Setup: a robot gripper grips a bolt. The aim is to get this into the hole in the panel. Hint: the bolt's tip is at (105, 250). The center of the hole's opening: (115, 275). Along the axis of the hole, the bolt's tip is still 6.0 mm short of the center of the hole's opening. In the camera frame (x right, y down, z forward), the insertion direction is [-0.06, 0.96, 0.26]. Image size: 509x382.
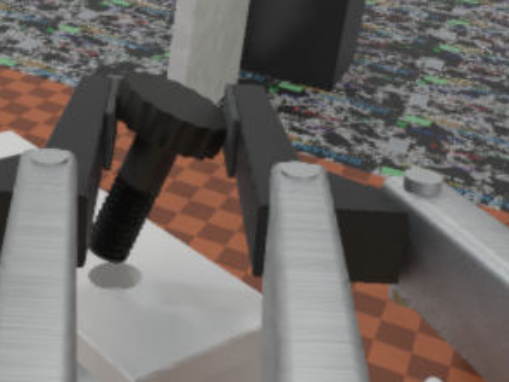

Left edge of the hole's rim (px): (88, 274)
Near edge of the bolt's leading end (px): (105, 261)
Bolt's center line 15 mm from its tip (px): (142, 174)
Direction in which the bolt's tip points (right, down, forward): [-0.42, 0.88, 0.22]
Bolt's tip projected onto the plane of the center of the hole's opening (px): (104, 281)
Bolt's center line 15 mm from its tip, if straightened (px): (109, 167)
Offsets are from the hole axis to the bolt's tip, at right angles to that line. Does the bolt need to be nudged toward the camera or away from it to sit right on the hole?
Away from it
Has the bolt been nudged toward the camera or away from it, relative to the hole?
Toward it
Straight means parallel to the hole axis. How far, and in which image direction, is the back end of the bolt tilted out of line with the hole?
21.4° to the right
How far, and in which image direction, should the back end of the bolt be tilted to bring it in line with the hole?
21.4° to the left
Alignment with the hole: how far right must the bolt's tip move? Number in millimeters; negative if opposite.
1.8
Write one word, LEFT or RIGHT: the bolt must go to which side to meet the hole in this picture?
RIGHT
